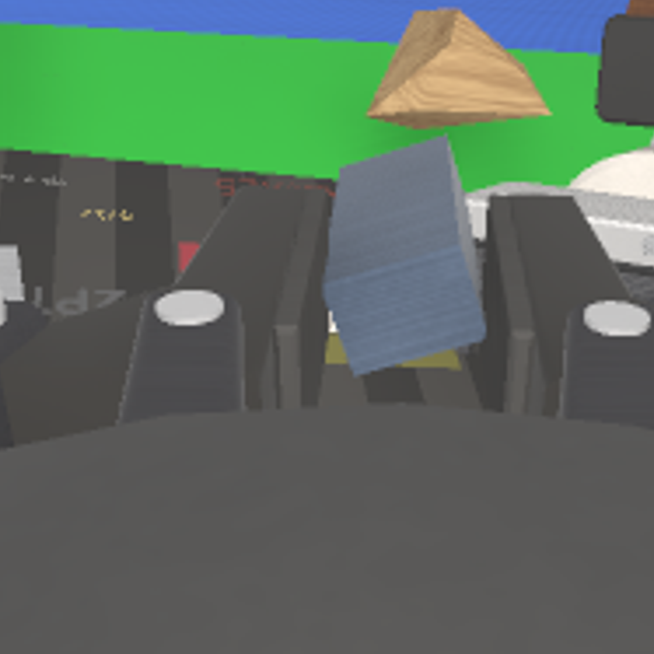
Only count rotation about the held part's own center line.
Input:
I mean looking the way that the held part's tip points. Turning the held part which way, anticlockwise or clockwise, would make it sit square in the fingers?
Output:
Clockwise
